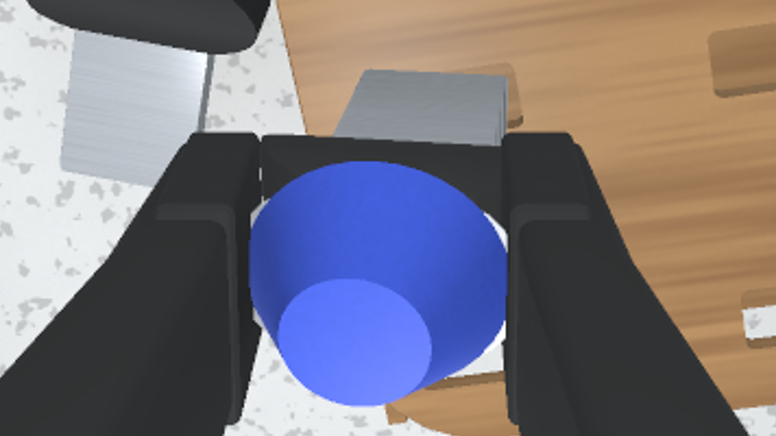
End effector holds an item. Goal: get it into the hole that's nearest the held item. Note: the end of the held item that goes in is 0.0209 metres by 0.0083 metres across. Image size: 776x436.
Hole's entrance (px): [440, 105]
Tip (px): [436, 97]
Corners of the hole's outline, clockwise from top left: [356, 84], [513, 61], [524, 126], [370, 148]
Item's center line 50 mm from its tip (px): [374, 283]
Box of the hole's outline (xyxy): [356, 61, 524, 148]
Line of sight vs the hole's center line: 27°
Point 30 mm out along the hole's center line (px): [433, 217]
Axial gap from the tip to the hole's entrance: 2 mm
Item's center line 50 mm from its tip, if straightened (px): [420, 310]
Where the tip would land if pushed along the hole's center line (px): [436, 92]
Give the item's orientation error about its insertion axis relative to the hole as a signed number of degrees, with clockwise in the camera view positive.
10°
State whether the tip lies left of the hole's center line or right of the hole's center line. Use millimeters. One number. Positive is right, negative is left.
-1
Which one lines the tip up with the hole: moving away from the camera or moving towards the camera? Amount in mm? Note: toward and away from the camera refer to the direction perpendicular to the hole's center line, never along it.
Away, 2 mm
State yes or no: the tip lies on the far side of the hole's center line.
No
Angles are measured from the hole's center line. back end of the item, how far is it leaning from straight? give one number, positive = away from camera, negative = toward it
-3°
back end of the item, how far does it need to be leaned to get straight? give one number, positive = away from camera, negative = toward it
+3°
